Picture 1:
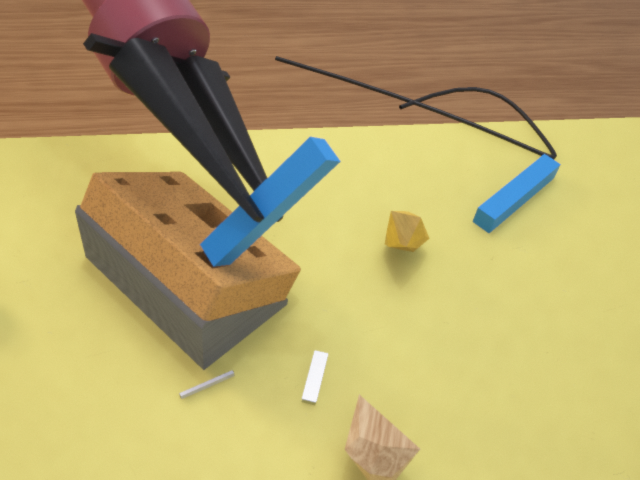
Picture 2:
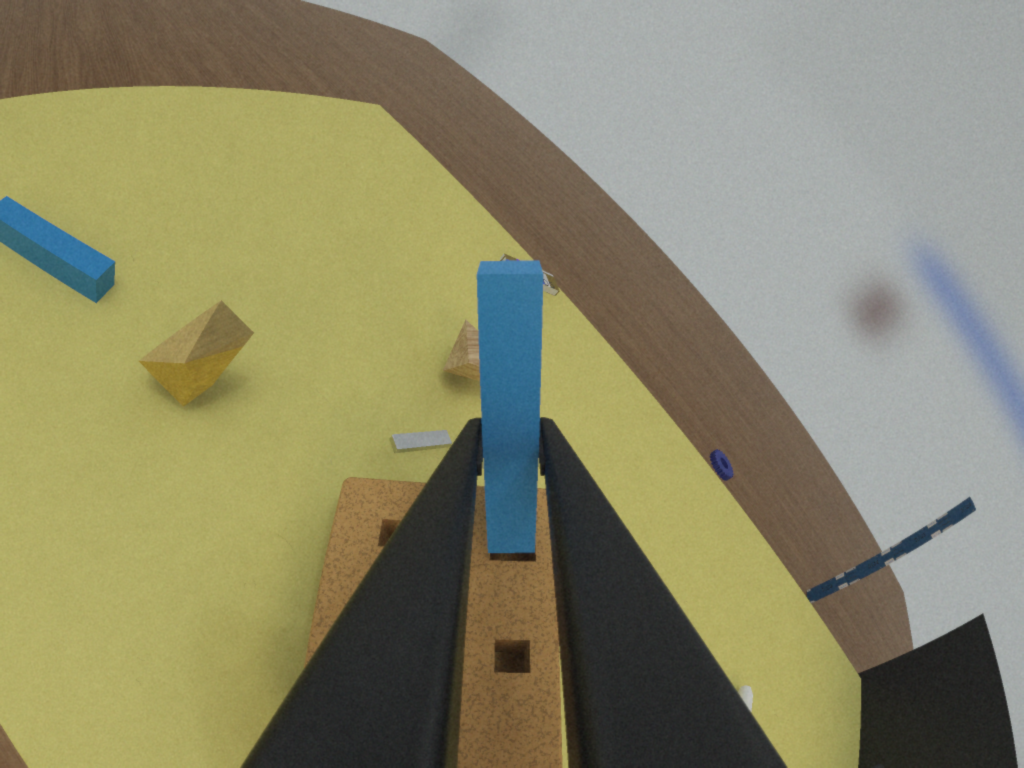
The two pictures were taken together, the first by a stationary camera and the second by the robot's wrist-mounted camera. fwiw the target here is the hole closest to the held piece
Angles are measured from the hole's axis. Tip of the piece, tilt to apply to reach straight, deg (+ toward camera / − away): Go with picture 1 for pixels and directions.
6.8°
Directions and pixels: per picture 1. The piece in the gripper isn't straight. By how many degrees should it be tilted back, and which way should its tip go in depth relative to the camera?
6.8°, tip toward the camera
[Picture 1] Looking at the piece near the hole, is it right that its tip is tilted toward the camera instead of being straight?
No
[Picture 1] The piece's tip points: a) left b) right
a
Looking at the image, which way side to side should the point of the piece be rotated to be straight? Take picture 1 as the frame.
Right
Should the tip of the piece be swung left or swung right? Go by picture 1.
It should be swung right.
